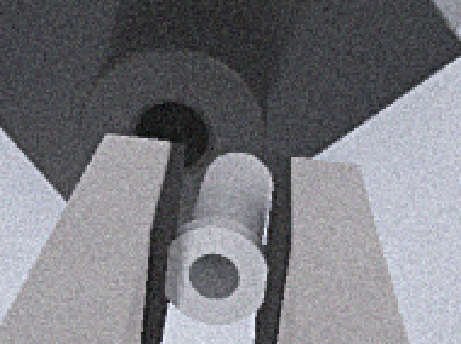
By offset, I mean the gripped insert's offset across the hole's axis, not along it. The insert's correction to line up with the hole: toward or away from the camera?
Away
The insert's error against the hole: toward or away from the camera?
Toward
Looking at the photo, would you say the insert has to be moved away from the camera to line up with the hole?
Yes
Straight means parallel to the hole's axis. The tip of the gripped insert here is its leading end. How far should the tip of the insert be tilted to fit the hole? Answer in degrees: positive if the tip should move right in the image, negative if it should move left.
-4°
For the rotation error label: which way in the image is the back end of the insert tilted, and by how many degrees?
Left, 4°
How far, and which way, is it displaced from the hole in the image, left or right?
8 mm right
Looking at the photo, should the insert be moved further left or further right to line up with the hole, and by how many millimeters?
Further left, 8 mm
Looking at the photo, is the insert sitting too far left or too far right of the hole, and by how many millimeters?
Too far right, 8 mm
